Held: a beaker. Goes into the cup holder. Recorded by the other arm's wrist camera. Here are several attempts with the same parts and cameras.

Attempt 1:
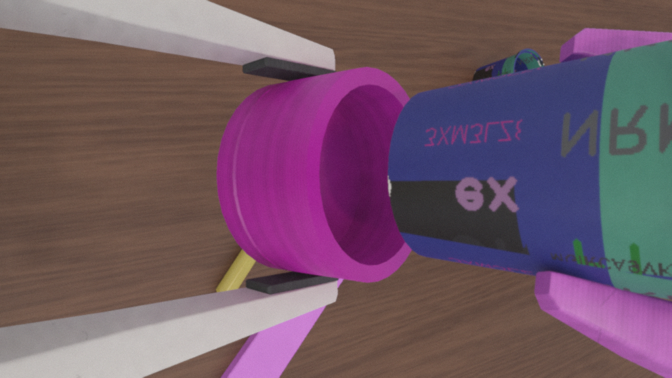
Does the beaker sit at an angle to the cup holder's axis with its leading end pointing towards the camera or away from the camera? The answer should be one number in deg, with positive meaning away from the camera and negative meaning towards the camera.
0
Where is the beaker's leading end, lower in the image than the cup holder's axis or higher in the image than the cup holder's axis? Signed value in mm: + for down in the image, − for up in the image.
0
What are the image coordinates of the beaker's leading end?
[432, 174]
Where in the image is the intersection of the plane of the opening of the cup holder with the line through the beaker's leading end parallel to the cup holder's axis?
[377, 175]

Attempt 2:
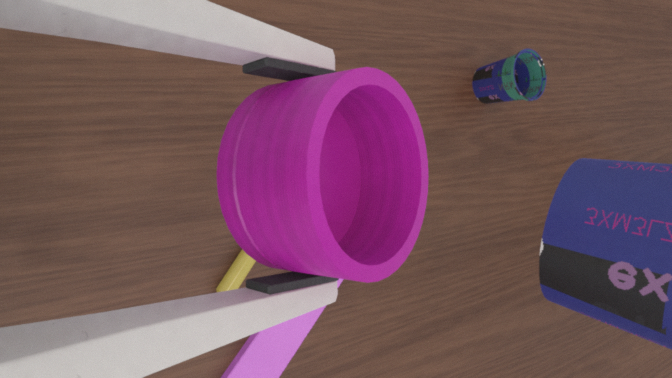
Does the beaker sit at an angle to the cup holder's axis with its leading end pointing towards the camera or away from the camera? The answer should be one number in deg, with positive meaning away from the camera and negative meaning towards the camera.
4
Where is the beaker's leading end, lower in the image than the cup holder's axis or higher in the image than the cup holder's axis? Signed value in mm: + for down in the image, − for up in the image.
10
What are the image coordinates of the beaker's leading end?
[569, 230]
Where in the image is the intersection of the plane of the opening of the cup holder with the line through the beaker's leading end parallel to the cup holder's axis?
[441, 223]

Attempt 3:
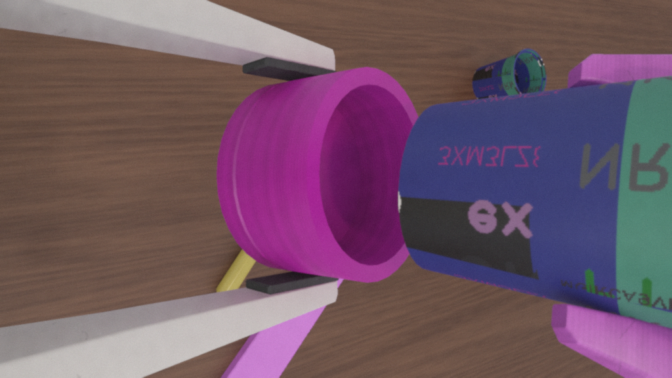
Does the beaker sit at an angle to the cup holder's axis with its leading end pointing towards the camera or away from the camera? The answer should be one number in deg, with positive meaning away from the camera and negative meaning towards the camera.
-2
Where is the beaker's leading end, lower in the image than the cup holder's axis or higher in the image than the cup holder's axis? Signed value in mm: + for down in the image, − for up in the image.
2
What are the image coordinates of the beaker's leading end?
[438, 187]
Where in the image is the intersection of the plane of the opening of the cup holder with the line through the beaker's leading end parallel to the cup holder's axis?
[379, 187]

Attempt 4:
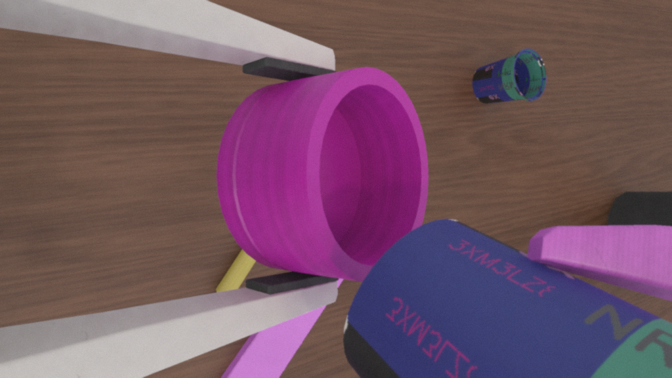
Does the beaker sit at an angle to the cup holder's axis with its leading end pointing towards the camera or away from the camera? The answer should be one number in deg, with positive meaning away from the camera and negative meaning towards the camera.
10
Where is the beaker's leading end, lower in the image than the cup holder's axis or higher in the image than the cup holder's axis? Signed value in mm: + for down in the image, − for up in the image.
22
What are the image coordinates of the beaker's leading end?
[415, 300]
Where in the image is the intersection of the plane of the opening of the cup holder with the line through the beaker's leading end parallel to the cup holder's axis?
[350, 289]
